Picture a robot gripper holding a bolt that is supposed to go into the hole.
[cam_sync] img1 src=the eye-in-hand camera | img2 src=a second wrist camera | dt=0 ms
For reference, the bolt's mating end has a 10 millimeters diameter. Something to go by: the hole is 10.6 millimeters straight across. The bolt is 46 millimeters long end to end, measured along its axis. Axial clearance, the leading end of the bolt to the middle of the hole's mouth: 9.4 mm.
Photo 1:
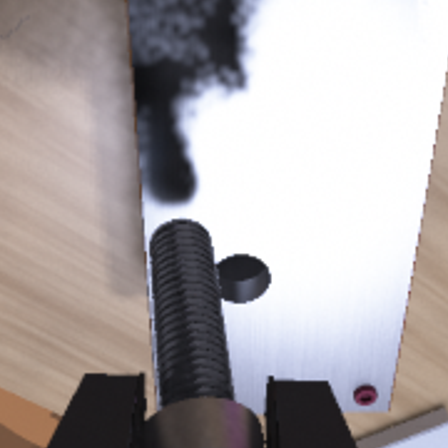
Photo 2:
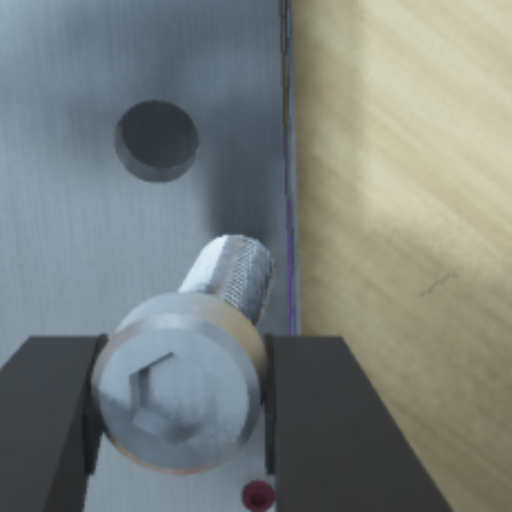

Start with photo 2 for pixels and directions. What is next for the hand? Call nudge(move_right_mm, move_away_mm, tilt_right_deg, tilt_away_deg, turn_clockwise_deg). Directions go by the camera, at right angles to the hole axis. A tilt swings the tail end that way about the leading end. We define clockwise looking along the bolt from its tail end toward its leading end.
nudge(-13.3, -10.8, 6, 5, 0)
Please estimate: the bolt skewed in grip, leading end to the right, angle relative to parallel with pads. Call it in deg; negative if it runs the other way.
+6
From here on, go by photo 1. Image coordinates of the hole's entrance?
(240, 279)
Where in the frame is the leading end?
(180, 241)
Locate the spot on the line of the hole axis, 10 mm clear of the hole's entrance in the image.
(243, 315)
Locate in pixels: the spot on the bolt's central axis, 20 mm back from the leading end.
(190, 335)
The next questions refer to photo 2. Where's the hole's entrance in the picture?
(156, 142)
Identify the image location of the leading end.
(236, 272)
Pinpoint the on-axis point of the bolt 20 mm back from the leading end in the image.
(213, 317)
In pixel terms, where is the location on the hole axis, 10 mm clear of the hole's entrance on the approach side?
(148, 164)
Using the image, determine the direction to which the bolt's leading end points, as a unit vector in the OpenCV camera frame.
[0.11, -0.30, 0.95]
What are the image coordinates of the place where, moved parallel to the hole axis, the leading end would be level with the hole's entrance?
(239, 247)
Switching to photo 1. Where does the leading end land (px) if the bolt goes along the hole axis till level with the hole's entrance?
(181, 209)
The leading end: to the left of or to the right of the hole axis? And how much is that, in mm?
9.5 mm left
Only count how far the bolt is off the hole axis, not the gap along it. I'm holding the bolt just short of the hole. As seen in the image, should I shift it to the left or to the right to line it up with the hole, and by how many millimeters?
To the right, 9.5 mm
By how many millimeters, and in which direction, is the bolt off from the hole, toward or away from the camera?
14.3 mm toward the camera
